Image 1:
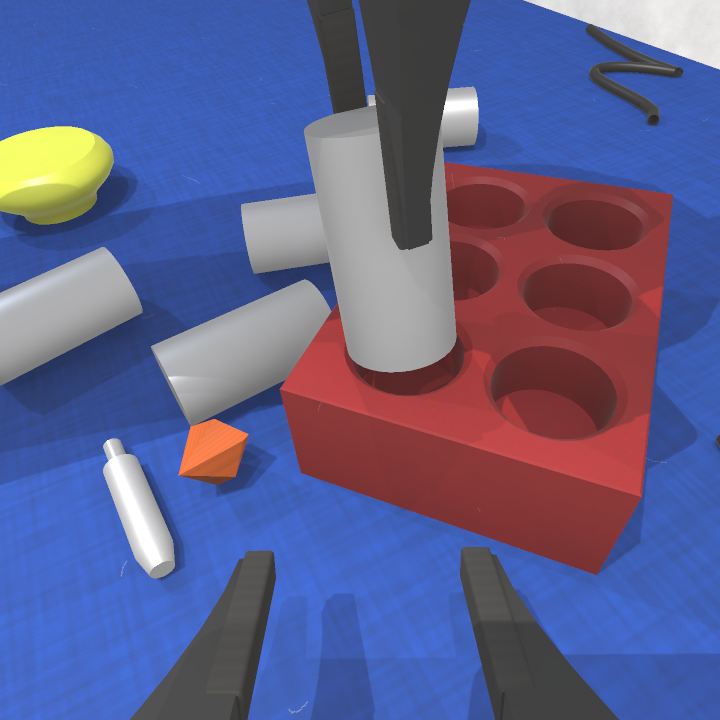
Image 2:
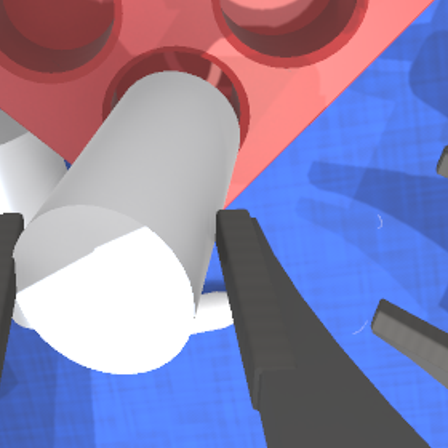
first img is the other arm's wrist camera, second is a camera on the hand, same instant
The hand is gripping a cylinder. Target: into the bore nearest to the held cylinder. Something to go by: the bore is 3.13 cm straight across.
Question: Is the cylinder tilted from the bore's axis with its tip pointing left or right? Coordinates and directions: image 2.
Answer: right
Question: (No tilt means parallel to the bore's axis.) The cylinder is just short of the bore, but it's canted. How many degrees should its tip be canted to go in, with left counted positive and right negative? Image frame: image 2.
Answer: +14°
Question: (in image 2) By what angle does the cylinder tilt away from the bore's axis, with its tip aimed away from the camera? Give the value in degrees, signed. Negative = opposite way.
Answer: -1
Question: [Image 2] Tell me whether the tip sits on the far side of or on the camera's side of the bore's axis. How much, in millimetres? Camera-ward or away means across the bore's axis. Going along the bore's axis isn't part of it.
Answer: far side, 2.0 mm
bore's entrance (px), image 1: [407, 347]
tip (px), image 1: [401, 340]
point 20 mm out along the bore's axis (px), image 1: [407, 291]
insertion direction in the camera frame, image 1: [0.06, 0.69, 0.72]
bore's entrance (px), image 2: [175, 116]
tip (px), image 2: [176, 130]
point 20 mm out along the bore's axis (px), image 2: [177, 155]
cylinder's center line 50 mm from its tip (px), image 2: [112, 263]
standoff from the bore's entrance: 3.6 mm
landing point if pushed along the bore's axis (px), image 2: [175, 124]
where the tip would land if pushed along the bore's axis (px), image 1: [401, 349]
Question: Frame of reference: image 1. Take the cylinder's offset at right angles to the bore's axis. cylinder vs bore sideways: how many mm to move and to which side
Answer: 1.8 mm, right
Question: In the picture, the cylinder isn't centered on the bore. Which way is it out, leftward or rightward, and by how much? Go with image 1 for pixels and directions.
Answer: Leftward, 1.8 mm
